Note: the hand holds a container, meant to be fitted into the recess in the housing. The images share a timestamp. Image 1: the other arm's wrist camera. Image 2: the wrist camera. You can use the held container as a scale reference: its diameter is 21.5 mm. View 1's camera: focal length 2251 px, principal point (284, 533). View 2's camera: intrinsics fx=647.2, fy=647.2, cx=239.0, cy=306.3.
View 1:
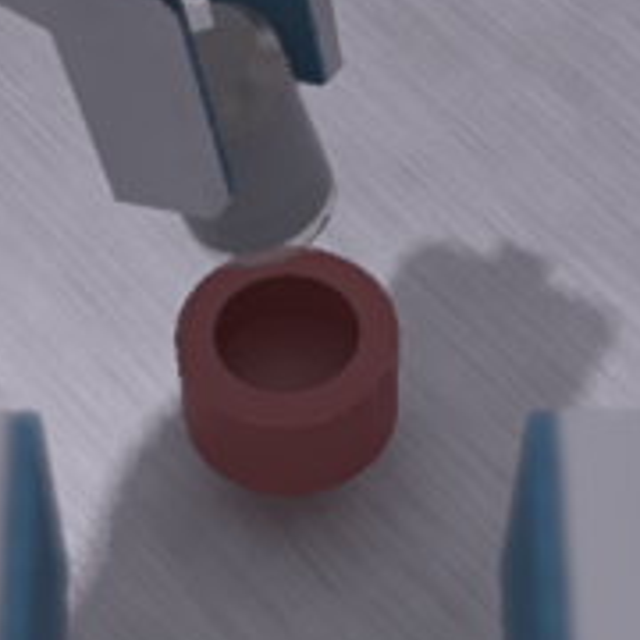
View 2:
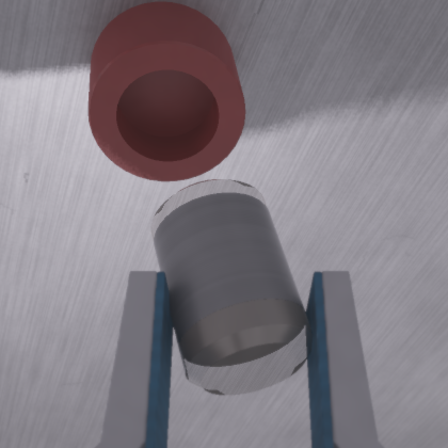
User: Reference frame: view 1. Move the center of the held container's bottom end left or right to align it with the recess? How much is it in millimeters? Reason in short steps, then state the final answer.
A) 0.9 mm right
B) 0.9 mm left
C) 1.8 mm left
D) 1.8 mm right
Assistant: Leading end at (266, 213), recess at (286, 332)
Gap along the axis ≈ 34.9 mm
Pushed straight in, it lands at (276, 360)
Its miss has a component of 12.0 px left
Scale that way ≈ 6.55 px/mm
Offset = 12.0 / 6.55 = 1.8 mm
Answer: D
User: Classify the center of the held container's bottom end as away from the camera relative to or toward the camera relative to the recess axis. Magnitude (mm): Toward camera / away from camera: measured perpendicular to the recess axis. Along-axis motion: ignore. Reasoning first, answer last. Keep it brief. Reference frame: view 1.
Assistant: View 1: leading end at (266, 213), recess at (286, 332)
View 2: leading end at (206, 212), recess at (168, 118)
Let g be the gap along the axis, d the offset away from view 1's camera, and s the offset to the right in view 1
s ≈ -1.8 mm
In view 1 it looks 16.7 mm out along the axis: 0.6 g + 0.8 d = 16.7
In view 2 it looks 5.3 mm across the axis (right is positive): -0.85 d - 0.53 s = 5.3
Solving: g = 34.7 mm, d = -5.1 mm
Answer: toward, 5.1 mm
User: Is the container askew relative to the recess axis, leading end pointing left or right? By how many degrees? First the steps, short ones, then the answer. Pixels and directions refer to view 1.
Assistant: Leading end at (266, 213)
20 mm back along its center line: (222, 120)
If it were straight, that would be at (260, 115)
The difference has a component of 37.7 px left
At about 7.61 px/mm, that's 37.7 / 7.61 = 5.0 mm
Its tail end leans asin(5.0 / 20) = 14° that way, so its leading end points right
Answer: right, 14°
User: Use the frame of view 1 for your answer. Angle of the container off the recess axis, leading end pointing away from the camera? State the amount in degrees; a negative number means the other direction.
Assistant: 0
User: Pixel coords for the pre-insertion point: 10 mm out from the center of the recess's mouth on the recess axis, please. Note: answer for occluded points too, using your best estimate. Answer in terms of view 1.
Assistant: (284, 292)
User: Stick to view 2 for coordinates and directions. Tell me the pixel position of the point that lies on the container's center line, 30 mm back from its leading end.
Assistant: (249, 355)
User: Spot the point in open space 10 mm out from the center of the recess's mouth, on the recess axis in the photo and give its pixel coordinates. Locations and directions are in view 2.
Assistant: (170, 143)
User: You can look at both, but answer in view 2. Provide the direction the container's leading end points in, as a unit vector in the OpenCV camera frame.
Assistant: [-0.25, -0.84, 0.48]
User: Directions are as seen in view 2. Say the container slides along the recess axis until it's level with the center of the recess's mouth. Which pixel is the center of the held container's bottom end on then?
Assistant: (192, 111)
